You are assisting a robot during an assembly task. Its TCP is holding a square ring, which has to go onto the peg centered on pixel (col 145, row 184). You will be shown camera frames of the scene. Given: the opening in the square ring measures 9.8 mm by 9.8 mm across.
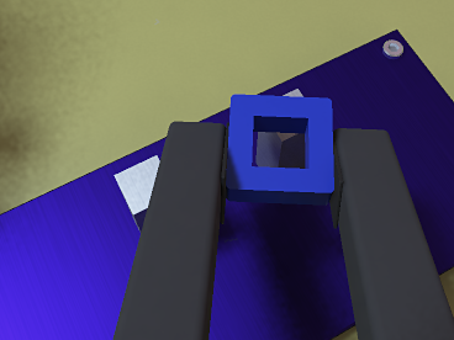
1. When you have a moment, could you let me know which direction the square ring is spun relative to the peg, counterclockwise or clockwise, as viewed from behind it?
Clockwise

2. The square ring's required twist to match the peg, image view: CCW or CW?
CCW

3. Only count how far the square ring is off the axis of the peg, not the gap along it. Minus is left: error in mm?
25.0 mm
